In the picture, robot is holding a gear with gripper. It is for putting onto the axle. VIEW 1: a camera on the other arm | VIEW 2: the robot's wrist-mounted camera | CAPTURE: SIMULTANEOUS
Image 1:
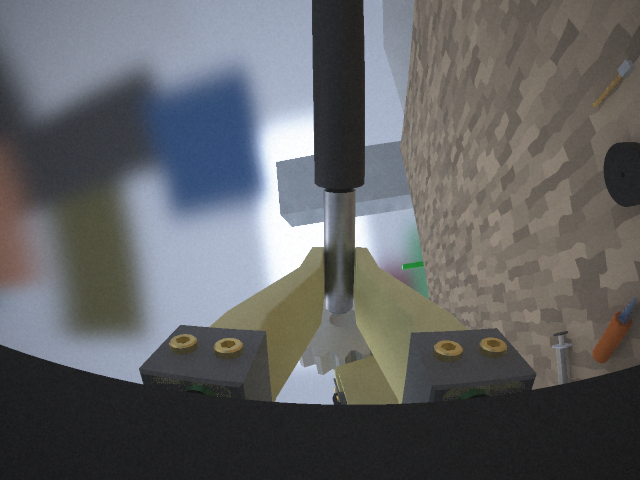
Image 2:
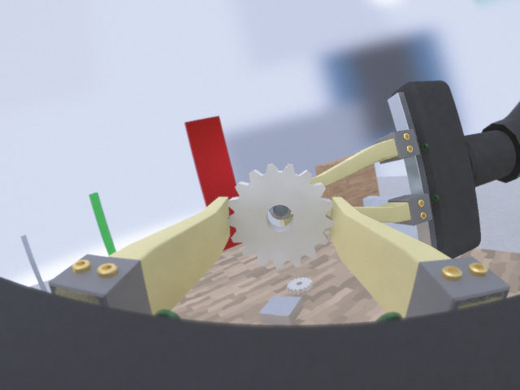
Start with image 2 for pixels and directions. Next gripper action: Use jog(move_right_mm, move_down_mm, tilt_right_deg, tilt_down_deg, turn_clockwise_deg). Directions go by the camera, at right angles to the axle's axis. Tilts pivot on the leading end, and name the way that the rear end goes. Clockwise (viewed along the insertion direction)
jog(0.1, -2.5, 2, -8, 0)
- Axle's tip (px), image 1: (338, 309)
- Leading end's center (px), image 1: (344, 317)
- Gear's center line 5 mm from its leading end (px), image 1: (345, 326)
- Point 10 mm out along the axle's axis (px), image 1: (338, 328)
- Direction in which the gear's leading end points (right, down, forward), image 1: [-0.14, -0.91, -0.38]
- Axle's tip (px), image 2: (280, 208)
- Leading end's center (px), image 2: (280, 214)
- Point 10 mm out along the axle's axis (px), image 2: (280, 209)
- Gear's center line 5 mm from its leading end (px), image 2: (280, 216)
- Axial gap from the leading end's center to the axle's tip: 5 mm
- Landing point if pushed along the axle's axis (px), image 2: (280, 213)
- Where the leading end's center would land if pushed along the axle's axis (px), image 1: (344, 308)
